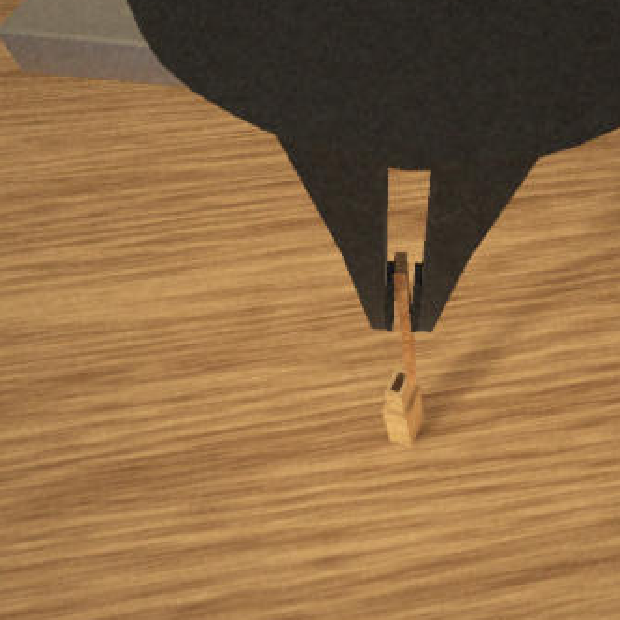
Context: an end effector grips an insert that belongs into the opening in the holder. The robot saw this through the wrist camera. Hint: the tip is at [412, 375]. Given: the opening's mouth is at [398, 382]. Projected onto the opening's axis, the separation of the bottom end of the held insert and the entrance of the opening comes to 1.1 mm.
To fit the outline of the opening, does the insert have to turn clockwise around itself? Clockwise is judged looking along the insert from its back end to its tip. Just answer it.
yes

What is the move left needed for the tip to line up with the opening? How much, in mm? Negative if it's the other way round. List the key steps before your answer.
Tip at [412, 375], opening at [398, 382]
Gap along the axis ≈ 1.1 mm
Pushed straight in, it lands at [412, 376]
Its miss has a component of 14.4 px right
Scale that way ≈ 2.5 px/mm
Offset = 14.4 / 2.5 = 5.8 mm
Final answer: 5.8

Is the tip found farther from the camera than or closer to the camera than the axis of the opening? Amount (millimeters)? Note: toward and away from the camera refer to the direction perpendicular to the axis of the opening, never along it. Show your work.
Tip at [412, 375], opening at [398, 382]
Gap along the axis ≈ 1.1 mm
Pushed straight in, it lands at [412, 376]
Its miss has a component of 3.2 px farther from the camera
Scale that way ≈ 2.19 px/mm
Offset = 3.2 / 2.19 = 1.5 mm
Final answer: 1.5 mm farther
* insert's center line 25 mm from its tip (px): [408, 341]
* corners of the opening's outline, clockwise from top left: [398, 371], [407, 374], [398, 392], [390, 389]
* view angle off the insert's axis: 29°
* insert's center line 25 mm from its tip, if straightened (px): [408, 341]
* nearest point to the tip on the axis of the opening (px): [398, 380]
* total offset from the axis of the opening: 5.9 mm
